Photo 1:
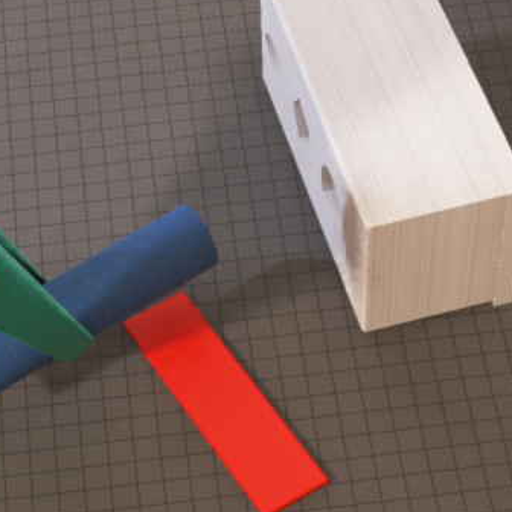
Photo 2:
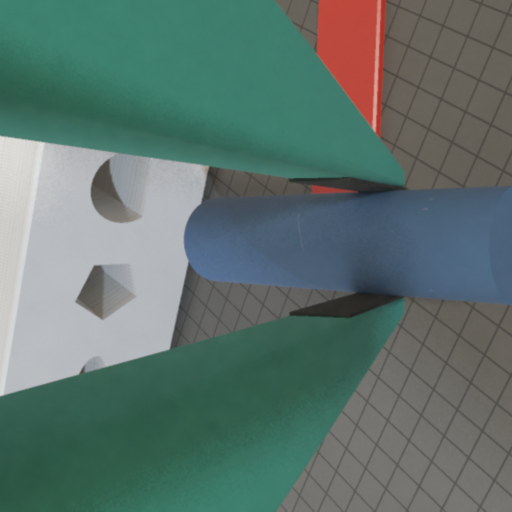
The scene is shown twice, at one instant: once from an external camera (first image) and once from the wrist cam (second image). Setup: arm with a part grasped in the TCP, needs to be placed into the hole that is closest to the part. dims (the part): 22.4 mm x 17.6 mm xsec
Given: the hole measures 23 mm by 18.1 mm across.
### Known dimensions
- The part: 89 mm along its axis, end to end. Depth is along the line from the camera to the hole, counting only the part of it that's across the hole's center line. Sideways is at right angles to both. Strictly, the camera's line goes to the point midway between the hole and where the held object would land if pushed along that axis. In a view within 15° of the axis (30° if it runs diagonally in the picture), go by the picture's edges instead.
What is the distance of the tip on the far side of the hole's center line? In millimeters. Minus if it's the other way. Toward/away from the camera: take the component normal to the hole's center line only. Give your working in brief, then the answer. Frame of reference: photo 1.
Photo 1: tip at (198, 235), hole at (331, 199)
Photo 2: tip at (220, 239), hole at (128, 187)
Let g be the gap along the axis, d the offset away from photo 1's camera, and s the offset downward in photo 1
s ≈ 1.2 mm
In photo 1 it looks 44.3 mm out along the axis: 0.98 g + 0.19 d = 44.3
In photo 2 it looks 26.2 mm out along the axis: 0.55 g + 0.82 d + 0.17 s = 26.2
Solving: g = 44.9 mm, d = 1.6 mm
=> 1.6

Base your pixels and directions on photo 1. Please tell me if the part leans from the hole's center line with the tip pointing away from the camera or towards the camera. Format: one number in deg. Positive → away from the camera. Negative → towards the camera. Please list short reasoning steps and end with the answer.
If it were straight, the part would be seen about 83° from end-on
It's seen about 72° from end-on
Its back end leans 83 - 72 = 11° towards the camera, so its tip points away from the camera
=> 11

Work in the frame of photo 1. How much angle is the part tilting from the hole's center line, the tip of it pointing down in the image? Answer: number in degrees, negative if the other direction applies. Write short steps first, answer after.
Tip at (198, 235)
50 mm back along its center line: (68, 311)
If it were straight, that would be at (47, 271)
The difference has a component of 43.0 px down in the image
At about 3.16 px/mm, that's 43.0 / 3.16 = 13.6 mm
Its back end leans asin(13.6 / 50) = 16° that way, so its tip points up in the image
=> -16
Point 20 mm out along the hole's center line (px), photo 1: (272, 213)
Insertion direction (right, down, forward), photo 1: [0.97, -0.24, 0.11]
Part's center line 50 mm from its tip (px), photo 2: (362, 242)
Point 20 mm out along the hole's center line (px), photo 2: (163, 208)
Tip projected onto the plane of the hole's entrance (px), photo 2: (134, 187)
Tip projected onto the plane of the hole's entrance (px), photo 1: (331, 203)
